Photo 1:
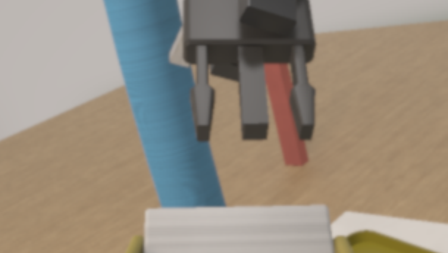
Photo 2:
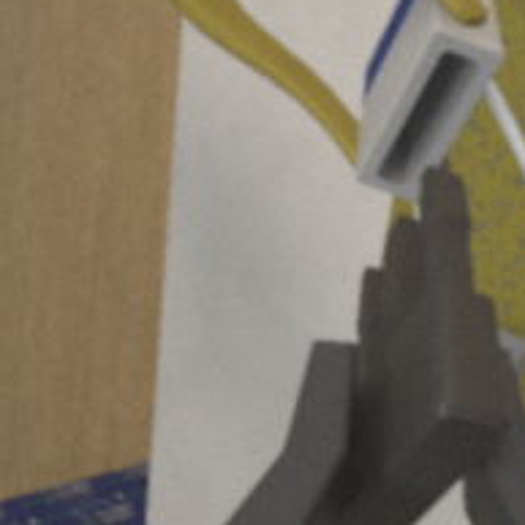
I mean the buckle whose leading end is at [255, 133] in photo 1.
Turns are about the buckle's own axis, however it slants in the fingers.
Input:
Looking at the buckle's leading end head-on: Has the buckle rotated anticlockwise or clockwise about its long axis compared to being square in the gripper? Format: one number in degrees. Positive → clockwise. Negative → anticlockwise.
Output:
-21

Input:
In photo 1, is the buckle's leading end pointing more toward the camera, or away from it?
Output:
toward
